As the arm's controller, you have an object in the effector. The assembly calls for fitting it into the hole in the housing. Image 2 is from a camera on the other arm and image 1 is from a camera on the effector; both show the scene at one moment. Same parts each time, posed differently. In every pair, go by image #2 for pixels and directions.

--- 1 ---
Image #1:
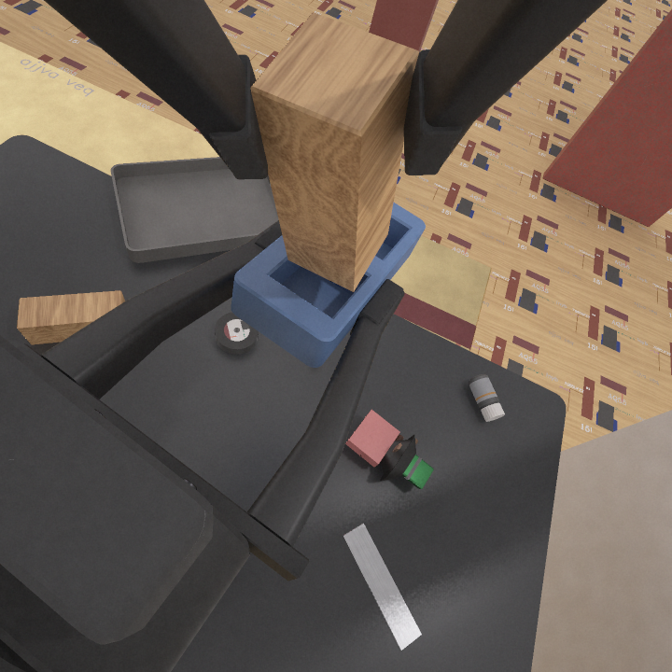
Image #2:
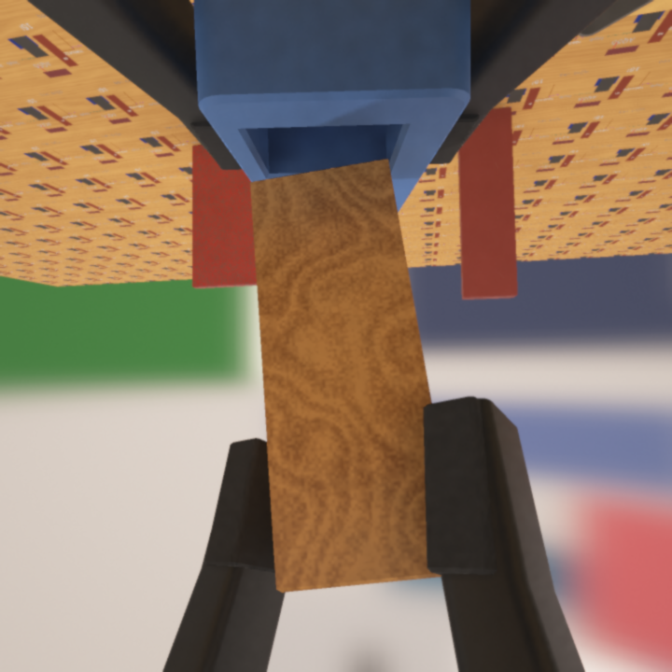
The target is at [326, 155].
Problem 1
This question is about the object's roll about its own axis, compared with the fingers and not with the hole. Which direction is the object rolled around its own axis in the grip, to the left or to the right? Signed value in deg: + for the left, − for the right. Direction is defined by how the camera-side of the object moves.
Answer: -30

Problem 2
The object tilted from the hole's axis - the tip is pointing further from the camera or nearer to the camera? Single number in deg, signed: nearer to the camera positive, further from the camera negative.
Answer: -21

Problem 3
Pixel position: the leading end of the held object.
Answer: [327, 207]

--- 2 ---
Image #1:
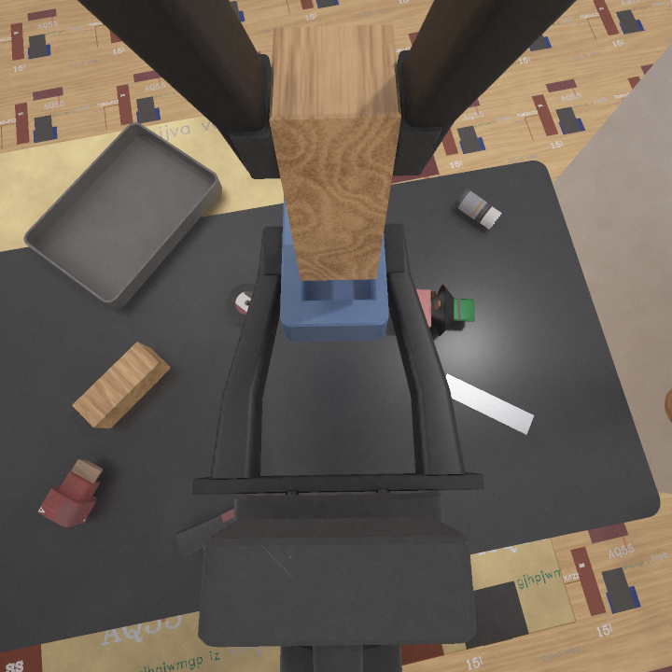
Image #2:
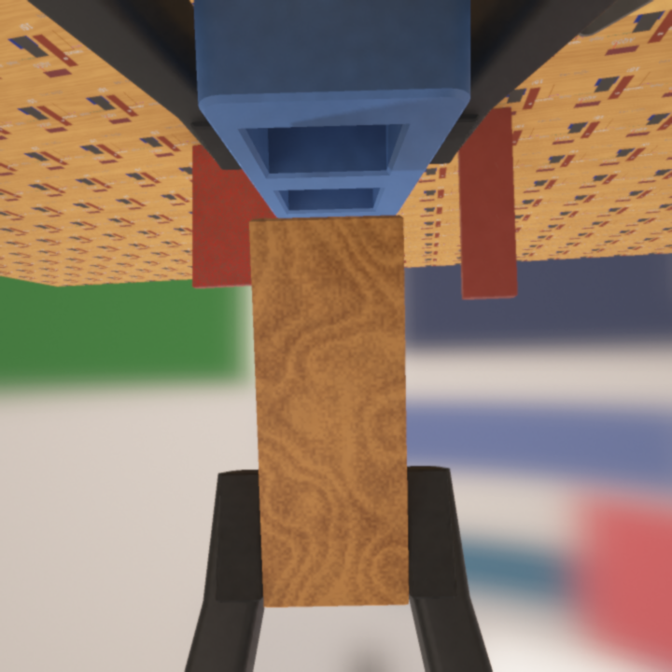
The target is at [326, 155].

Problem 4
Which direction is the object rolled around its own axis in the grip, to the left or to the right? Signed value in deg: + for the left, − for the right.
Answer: 0

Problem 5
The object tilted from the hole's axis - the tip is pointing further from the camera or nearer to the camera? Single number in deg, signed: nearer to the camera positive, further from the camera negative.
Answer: 0

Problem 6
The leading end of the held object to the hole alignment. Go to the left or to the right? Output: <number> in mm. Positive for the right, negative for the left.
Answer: 0

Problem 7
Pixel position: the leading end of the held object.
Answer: [328, 229]

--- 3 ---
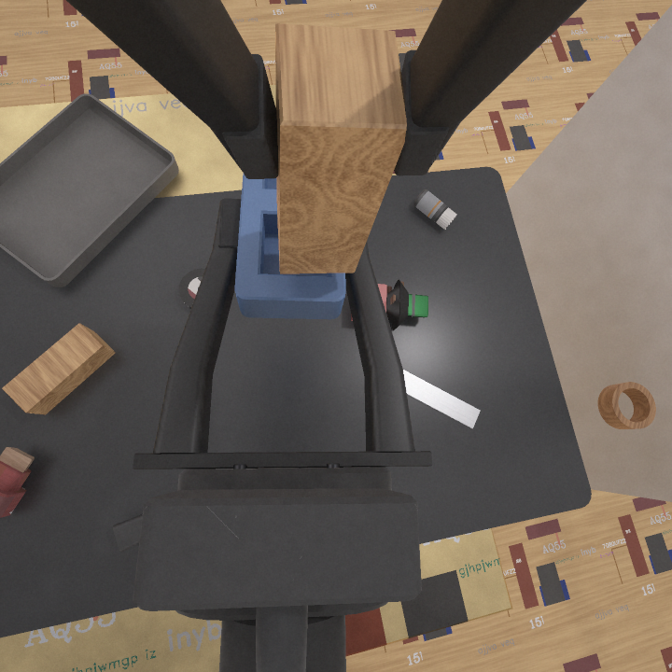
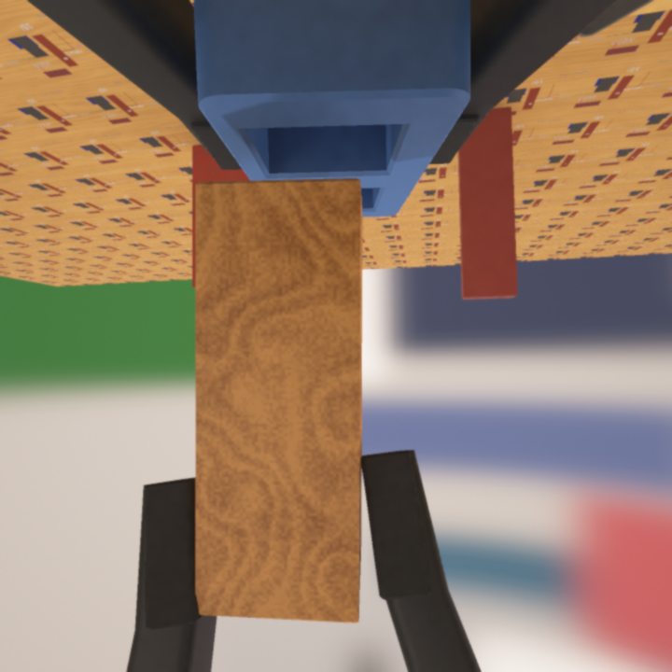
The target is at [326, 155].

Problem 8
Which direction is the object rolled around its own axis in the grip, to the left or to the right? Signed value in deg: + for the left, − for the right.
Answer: 3

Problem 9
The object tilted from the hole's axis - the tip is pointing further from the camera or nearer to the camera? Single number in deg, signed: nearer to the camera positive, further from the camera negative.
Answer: -4

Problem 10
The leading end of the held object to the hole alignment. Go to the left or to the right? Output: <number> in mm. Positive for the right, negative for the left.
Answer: 8

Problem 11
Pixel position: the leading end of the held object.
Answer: [291, 203]

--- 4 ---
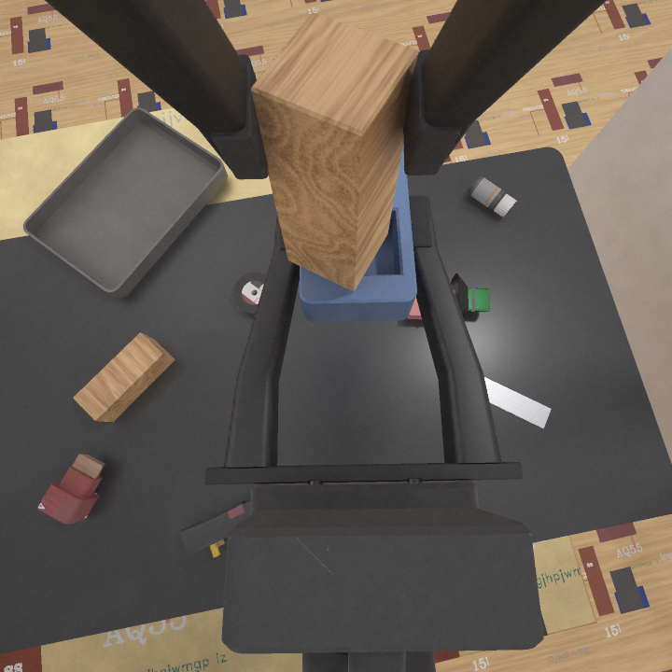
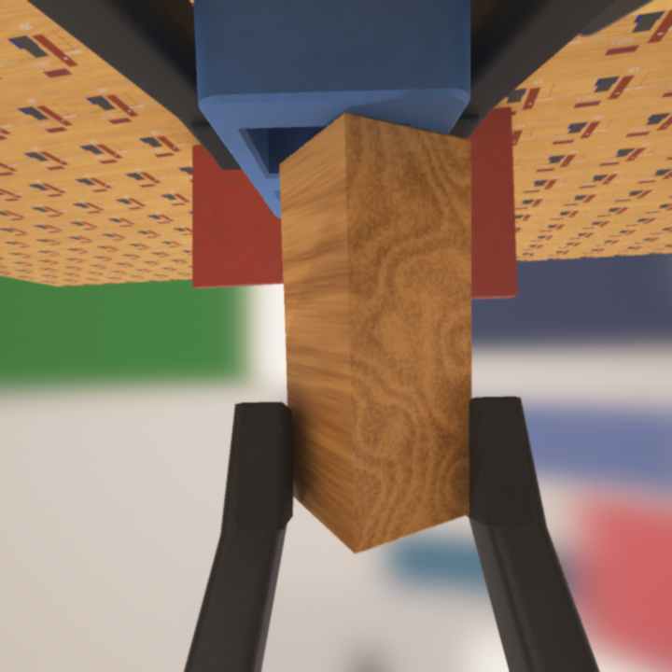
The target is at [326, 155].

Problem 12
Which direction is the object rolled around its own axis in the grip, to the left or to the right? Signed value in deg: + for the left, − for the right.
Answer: -29

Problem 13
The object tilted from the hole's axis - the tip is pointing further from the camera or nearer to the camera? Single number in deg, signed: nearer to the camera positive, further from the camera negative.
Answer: 0

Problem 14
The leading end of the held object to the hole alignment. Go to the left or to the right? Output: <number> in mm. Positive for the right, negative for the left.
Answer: -9

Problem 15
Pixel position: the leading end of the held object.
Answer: [369, 150]

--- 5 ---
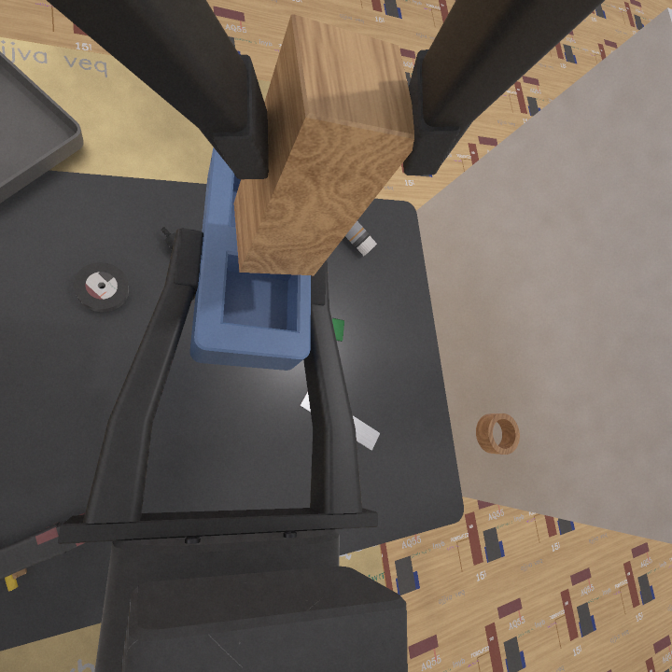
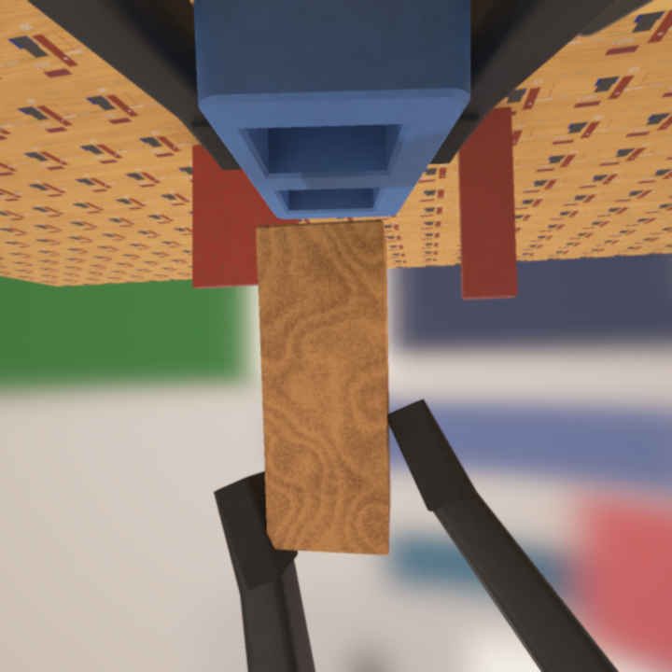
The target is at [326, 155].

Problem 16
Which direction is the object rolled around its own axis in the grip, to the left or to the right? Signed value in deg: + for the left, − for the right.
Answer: 7

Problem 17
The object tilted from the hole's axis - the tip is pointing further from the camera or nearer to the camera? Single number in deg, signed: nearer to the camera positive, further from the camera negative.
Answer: 0

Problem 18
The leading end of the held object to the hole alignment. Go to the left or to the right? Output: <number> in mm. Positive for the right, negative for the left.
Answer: 0

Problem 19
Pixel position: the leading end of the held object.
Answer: [328, 232]

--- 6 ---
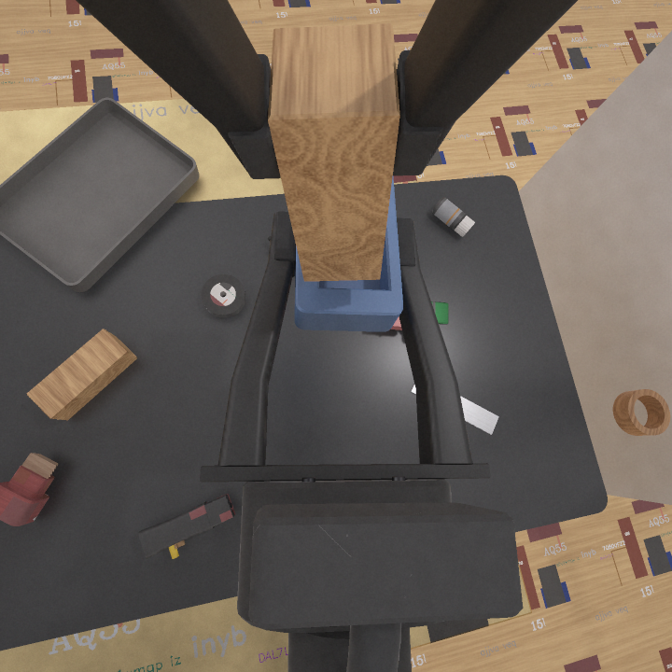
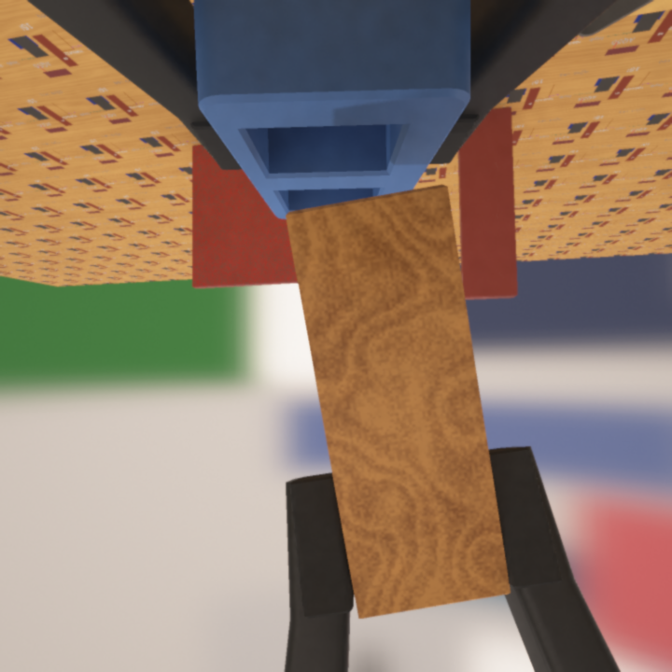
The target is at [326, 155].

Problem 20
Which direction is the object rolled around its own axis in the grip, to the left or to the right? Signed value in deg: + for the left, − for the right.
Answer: 0

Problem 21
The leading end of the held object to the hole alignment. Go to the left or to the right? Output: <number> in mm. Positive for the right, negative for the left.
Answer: -7

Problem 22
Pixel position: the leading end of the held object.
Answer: [360, 214]
